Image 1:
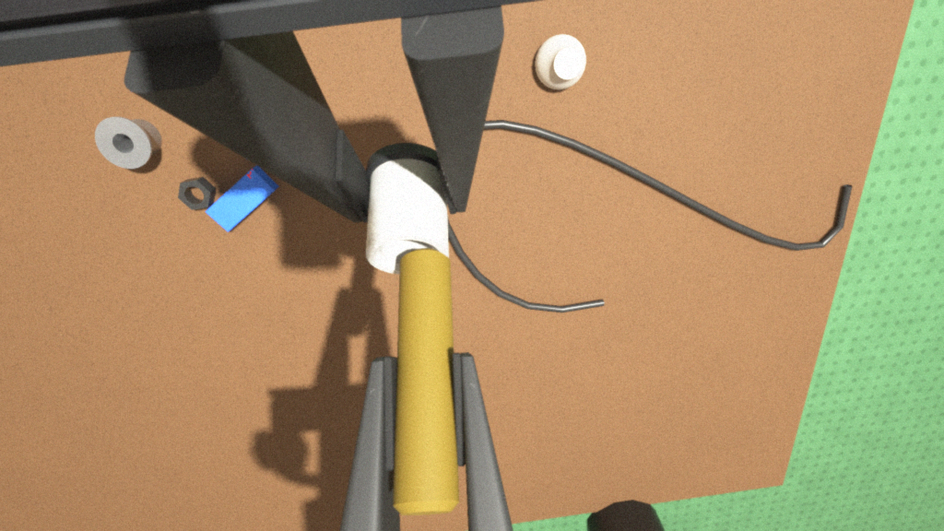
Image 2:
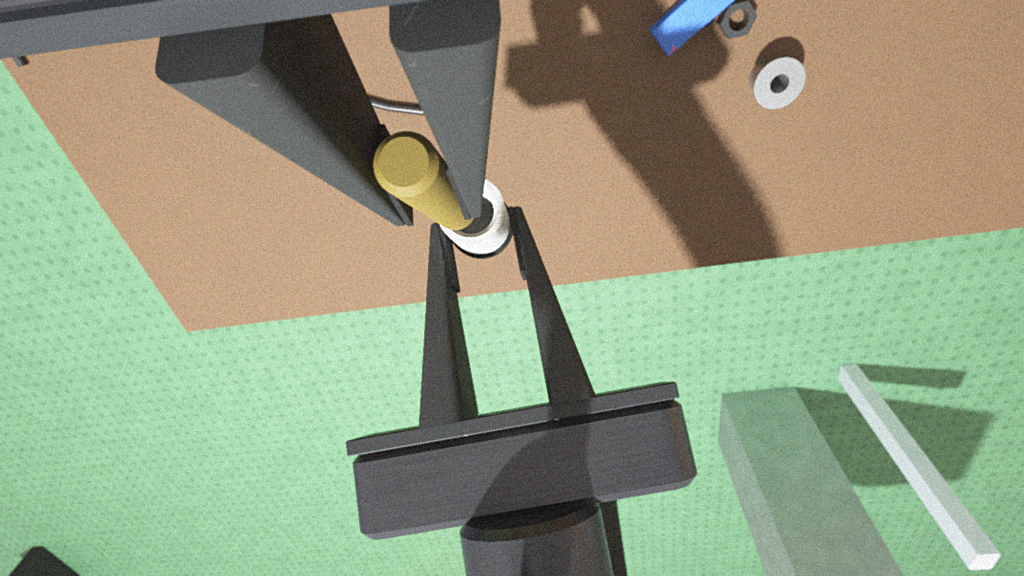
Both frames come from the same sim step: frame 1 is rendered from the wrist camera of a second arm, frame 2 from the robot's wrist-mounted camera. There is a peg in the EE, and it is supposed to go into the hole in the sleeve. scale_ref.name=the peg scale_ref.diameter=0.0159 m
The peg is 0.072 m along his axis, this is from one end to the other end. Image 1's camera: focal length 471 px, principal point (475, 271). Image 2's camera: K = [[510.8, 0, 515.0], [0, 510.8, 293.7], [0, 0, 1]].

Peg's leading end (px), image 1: (425, 258)
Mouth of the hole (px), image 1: (407, 256)
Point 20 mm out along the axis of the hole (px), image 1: (407, 315)
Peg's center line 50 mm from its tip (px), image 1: (425, 420)
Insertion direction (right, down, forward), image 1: [-0.05, -0.89, 0.45]
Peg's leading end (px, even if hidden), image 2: (455, 209)
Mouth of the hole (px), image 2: (470, 210)
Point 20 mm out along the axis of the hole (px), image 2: (462, 197)
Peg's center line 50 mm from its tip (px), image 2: (425, 181)
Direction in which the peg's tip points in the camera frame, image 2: [0.05, -0.01, 1.00]
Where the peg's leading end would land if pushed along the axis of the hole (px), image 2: (456, 209)
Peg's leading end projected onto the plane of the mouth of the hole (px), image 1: (425, 256)

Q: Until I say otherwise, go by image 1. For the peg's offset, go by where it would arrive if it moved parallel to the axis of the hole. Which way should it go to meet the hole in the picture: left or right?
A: Left

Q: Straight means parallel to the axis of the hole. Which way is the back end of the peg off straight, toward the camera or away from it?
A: Toward the camera, by 3.5°.

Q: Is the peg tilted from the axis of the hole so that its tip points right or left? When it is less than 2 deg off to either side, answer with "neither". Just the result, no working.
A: neither

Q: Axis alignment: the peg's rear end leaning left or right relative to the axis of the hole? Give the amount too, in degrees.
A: Left, 0.2 deg

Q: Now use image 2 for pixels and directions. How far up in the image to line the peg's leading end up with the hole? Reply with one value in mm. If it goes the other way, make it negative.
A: -0.2
